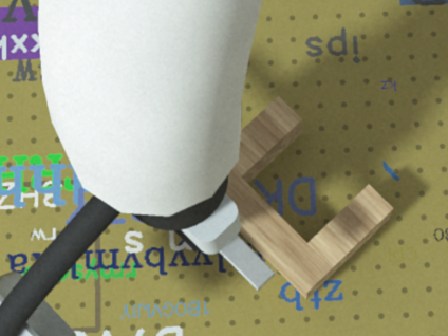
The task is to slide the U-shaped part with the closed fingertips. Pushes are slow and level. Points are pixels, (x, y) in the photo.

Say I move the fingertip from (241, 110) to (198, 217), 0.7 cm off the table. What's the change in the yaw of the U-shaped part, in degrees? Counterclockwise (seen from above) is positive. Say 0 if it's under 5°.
18
